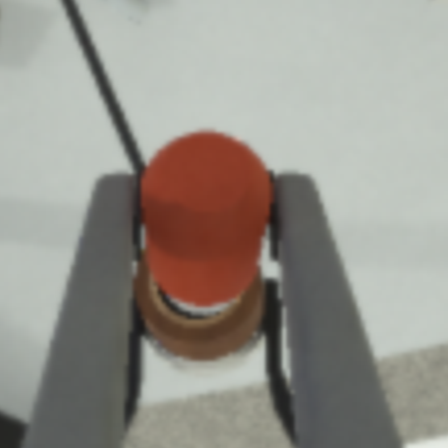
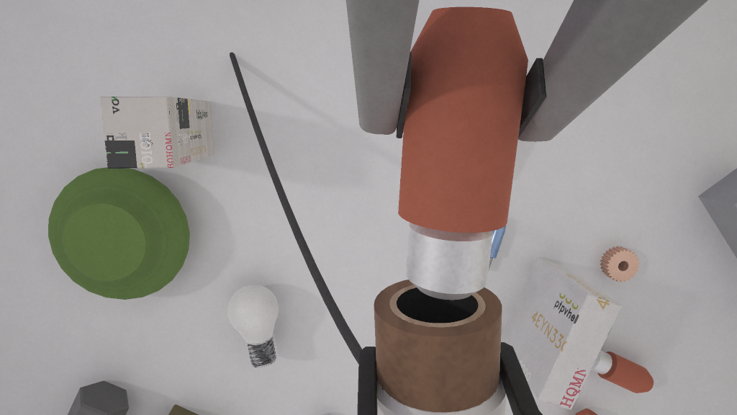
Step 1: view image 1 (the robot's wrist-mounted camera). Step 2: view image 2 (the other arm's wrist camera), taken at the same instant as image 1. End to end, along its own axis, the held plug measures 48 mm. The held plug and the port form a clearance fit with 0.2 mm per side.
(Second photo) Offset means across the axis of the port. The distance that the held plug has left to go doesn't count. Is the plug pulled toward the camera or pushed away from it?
pulled
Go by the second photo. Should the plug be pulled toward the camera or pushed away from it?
pushed
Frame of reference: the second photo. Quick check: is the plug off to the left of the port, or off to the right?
It's off to the right.
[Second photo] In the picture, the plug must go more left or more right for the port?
More left
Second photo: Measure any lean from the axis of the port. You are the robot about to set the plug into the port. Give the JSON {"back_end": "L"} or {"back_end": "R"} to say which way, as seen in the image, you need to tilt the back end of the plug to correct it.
{"back_end": "L"}
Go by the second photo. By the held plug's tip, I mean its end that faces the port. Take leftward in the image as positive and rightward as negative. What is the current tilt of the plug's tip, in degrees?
5°
